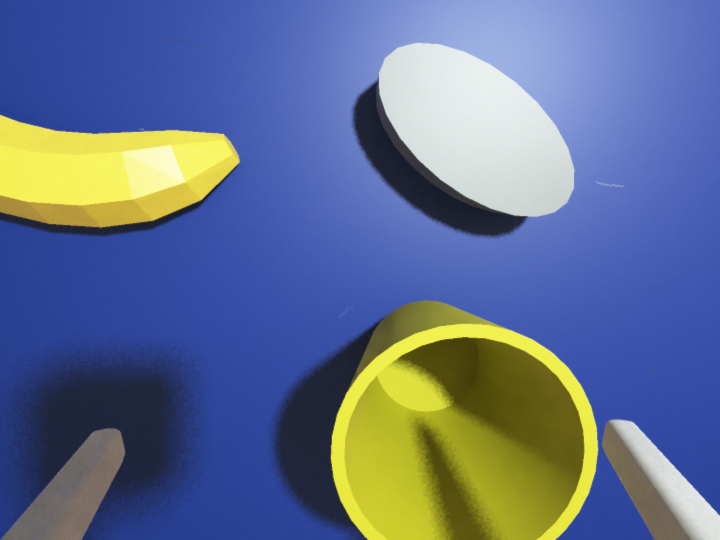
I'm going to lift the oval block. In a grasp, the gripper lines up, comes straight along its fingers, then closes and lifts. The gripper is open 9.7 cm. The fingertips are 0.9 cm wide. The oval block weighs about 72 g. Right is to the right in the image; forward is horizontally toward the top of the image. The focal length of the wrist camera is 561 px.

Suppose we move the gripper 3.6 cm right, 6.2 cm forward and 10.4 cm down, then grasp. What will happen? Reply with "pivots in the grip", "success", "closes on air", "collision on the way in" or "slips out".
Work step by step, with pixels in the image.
Open fingertips: (328, 159) and (590, 154)
Their height above the table: 1.6 cm
Way in: clear.
The fingers overlap it by 1.8 cm from their tips.
Width at the pads: 5.3 cm
Once gripped, the pads press on it about 15° from head-on.
Weight: about 72 g
Center of mass: (468, 136)
The pads can hold that.
Answer: success

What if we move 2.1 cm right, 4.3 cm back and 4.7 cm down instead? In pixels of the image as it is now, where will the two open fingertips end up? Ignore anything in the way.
(267, 511) and (596, 506)

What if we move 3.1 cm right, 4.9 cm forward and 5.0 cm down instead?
(297, 195) and (646, 189)

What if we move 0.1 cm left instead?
(118, 442) and (599, 434)

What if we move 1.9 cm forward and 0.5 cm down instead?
(127, 344) and (598, 335)

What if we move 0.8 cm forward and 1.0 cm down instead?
(139, 389) and (586, 381)

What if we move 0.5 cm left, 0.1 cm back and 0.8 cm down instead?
(115, 428) and (562, 420)
